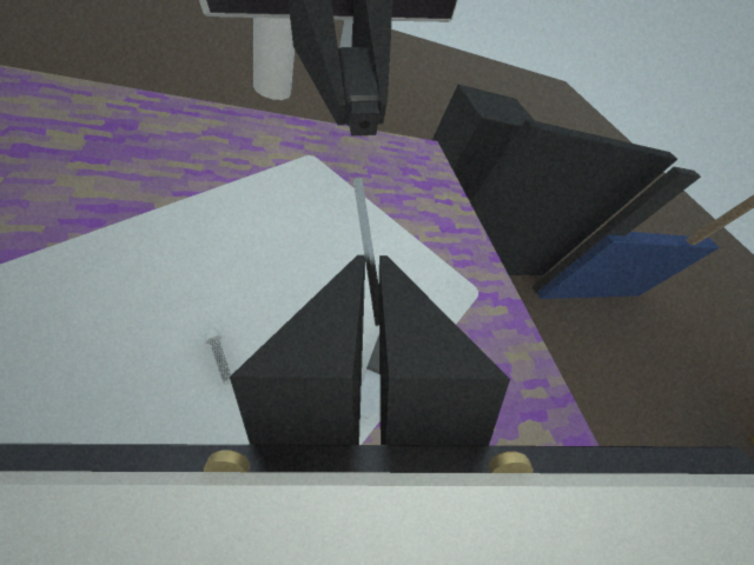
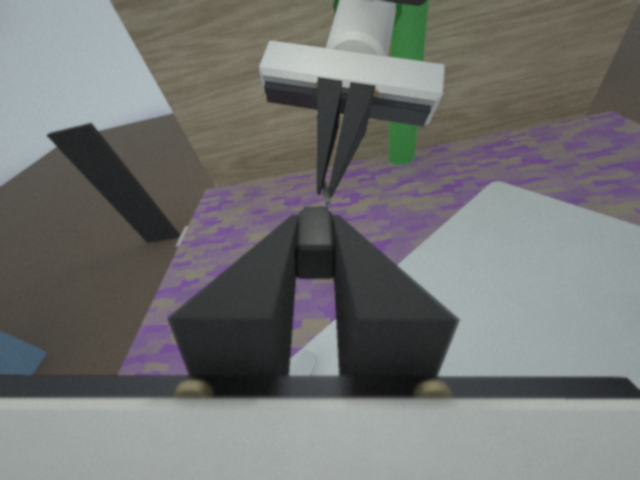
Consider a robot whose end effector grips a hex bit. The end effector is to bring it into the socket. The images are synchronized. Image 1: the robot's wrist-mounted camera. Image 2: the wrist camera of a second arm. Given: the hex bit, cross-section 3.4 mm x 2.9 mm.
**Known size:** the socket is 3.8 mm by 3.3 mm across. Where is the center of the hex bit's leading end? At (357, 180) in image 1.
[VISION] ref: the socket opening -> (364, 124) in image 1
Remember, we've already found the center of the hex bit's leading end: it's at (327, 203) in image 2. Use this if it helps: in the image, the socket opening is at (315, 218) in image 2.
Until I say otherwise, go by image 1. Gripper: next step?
Swing the hex bit's rear end 8 degrees to the near side, pivoting on its tip. Roll it 7 degrees clockwise, as seen from its rear end. Move the hex bit 5.9 mm right and 1.4 mm to the near side. Then guide it straight in.
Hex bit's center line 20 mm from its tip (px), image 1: (366, 237)
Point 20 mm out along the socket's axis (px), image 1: (374, 172)
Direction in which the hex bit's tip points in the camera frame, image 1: [-0.15, -0.97, 0.20]
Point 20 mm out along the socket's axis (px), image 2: (315, 197)
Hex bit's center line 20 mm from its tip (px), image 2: (326, 192)
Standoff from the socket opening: 20.4 mm
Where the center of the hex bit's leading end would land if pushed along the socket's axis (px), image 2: (329, 224)
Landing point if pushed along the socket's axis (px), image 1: (348, 131)
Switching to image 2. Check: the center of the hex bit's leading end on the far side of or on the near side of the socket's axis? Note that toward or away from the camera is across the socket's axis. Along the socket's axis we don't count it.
Far side
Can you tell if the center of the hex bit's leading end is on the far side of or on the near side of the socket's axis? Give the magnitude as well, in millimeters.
2.9 mm to the far side
